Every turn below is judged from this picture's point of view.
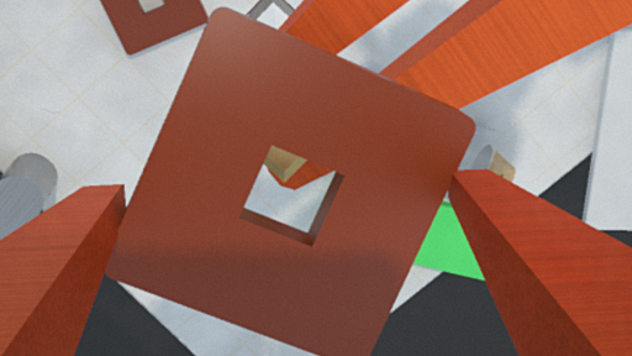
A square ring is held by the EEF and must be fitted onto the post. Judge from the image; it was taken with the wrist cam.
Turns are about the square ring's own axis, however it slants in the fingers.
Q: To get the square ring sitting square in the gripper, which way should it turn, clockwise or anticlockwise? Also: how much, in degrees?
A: Anticlockwise, 26°
